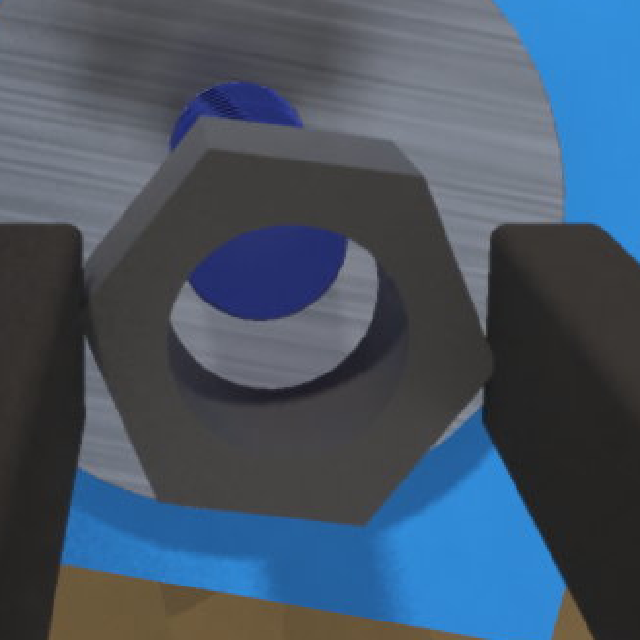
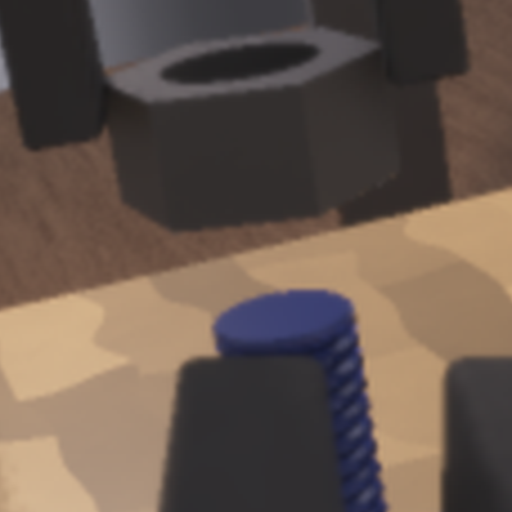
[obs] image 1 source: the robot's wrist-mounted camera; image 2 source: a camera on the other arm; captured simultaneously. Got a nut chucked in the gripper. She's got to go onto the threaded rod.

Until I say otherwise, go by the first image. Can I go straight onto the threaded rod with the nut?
Yes. It's lined up and straight, so guide it straight on.
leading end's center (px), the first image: (271,286)
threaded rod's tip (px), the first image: (261,238)
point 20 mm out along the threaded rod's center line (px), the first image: (275,292)
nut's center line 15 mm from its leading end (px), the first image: (286,335)
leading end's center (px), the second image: (259,188)
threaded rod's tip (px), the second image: (282,313)
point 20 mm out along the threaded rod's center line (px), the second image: (258,172)
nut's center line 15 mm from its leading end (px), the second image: (242,77)
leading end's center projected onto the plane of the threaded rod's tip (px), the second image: (281,314)
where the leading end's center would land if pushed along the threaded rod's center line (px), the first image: (259,239)
